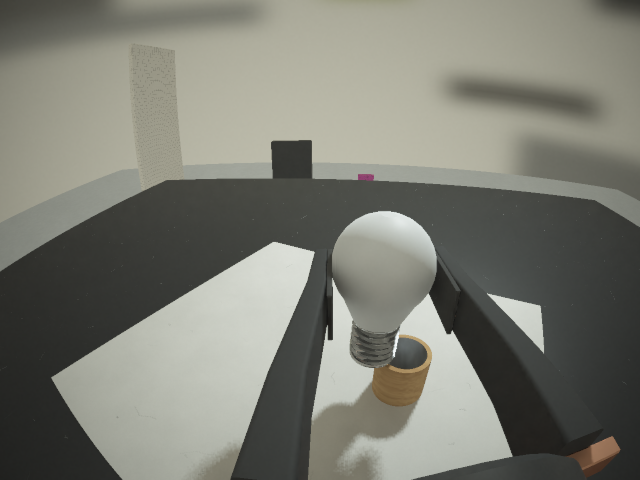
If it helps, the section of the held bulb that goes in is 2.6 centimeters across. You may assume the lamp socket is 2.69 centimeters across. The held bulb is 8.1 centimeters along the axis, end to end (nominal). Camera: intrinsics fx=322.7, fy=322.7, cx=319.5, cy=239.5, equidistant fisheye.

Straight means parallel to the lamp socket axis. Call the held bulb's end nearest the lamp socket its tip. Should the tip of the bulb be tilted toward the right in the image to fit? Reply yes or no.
yes
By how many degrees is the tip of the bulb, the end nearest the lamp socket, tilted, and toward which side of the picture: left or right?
2° to the left
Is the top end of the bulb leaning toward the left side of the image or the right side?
Right side
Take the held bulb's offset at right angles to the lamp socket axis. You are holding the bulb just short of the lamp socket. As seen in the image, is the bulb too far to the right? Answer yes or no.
No
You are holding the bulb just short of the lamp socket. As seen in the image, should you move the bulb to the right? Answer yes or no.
Yes
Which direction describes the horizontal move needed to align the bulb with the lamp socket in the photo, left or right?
Right
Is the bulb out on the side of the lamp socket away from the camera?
No
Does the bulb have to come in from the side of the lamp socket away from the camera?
No
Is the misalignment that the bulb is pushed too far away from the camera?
No
